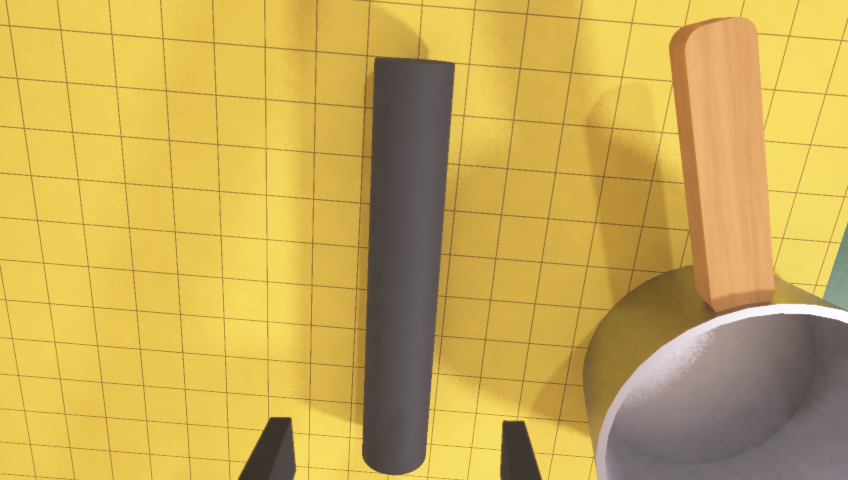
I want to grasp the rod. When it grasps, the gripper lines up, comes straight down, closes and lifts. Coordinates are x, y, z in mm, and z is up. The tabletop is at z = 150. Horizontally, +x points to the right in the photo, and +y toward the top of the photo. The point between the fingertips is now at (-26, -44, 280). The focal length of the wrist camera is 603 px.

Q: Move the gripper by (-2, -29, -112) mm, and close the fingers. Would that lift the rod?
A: Yes.
